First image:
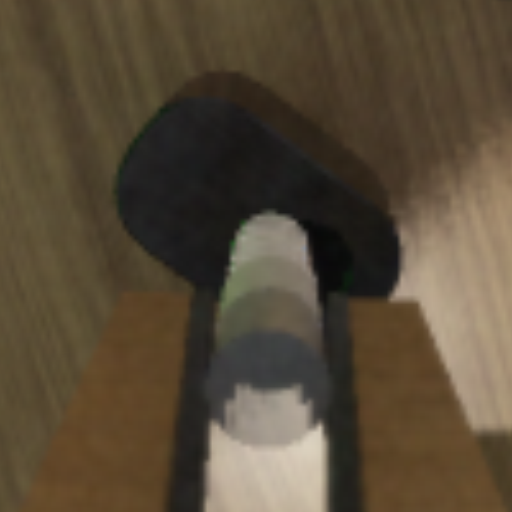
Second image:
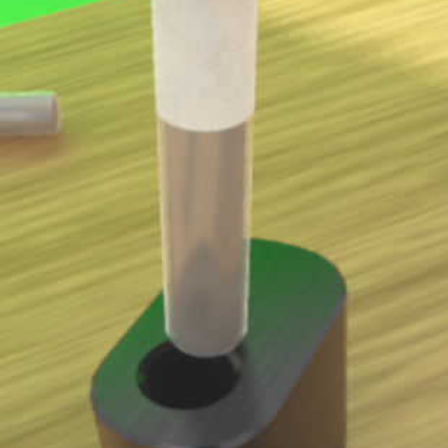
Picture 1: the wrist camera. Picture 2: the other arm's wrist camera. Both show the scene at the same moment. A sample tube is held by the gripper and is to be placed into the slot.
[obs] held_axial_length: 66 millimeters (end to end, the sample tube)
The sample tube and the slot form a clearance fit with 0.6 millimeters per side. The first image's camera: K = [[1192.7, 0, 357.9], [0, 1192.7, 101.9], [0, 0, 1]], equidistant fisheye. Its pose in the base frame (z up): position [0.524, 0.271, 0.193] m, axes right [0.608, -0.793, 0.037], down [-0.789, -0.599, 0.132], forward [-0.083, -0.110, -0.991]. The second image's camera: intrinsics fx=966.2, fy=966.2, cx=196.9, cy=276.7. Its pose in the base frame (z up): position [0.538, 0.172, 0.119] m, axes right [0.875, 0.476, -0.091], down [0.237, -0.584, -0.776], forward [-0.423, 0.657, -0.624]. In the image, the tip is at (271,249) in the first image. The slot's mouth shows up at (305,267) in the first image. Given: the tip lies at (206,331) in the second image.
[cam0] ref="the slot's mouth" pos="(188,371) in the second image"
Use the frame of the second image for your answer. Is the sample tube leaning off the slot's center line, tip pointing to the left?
yes
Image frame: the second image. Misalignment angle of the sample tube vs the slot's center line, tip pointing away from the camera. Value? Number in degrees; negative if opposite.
1.4
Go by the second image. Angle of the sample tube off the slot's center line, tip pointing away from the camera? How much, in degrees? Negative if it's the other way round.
1.4
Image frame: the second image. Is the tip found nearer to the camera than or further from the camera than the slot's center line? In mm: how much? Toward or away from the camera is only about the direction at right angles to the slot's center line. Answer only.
further, 4.9 mm
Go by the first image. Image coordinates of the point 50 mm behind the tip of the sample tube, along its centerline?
(269,341)
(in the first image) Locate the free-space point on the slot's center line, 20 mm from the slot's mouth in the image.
(304,311)
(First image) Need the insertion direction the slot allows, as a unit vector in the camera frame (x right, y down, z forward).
[-0.04, -0.13, 0.99]
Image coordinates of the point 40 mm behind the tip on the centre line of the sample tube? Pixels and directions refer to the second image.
(204,44)
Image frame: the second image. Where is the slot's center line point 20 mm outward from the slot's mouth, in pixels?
(171,244)
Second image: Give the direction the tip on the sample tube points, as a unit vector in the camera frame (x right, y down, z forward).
[0.01, 0.77, 0.64]
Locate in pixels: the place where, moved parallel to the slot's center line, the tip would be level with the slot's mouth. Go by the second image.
(207,342)
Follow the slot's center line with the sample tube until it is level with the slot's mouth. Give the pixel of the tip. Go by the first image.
(271,245)
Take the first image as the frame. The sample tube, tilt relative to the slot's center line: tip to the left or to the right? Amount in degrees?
left, 1.4°
